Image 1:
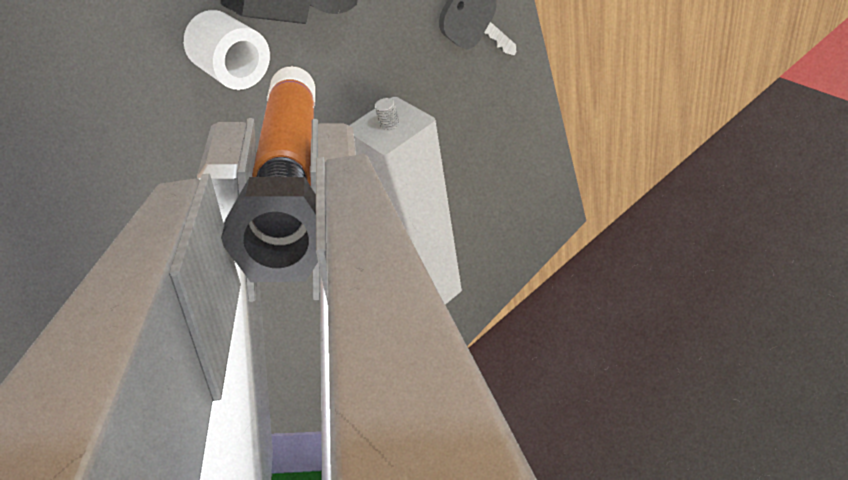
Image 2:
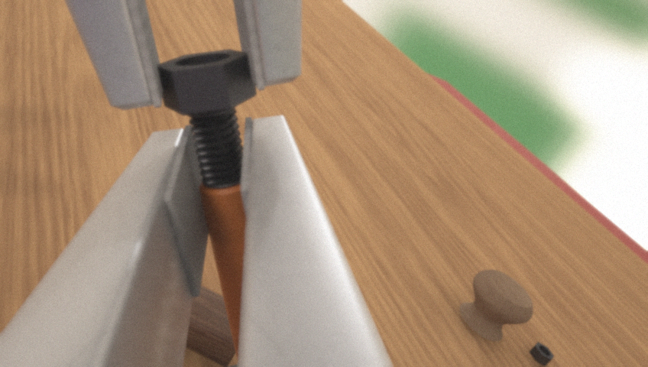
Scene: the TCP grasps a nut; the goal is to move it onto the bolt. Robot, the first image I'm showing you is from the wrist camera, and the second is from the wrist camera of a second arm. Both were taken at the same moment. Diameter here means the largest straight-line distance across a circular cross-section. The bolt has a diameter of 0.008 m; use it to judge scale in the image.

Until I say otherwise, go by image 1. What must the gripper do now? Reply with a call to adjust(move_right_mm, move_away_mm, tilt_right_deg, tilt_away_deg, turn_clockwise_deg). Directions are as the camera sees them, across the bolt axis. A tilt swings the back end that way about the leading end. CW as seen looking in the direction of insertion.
adjust(-0.2, 0.0, 0, 0, 0)
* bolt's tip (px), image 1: (277, 215)
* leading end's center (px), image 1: (279, 218)
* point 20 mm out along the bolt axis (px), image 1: (268, 290)
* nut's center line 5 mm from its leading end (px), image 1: (277, 234)
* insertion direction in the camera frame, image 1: [-0.13, -0.47, 0.87]
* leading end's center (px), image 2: (211, 101)
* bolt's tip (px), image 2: (210, 106)
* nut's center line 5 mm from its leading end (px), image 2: (204, 70)
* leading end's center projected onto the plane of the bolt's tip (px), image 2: (212, 106)
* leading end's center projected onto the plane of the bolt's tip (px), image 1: (279, 215)
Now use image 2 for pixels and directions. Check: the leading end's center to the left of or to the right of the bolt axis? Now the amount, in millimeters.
right, 0.2 mm
